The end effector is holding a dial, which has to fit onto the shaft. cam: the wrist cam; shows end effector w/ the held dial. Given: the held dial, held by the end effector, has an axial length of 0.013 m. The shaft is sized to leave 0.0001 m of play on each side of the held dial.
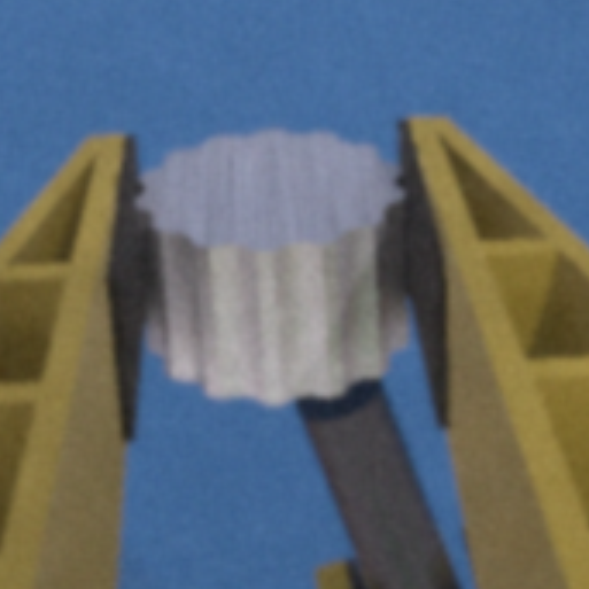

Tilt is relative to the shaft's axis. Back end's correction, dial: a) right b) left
b
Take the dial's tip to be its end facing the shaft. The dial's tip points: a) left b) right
a
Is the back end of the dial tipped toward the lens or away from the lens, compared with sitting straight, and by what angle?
Toward the lens, 2°
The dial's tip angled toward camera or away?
away
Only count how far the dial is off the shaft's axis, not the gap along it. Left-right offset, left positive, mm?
2.9 mm
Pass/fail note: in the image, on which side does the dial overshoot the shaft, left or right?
Left
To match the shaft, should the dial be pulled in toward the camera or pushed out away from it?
Pushed out
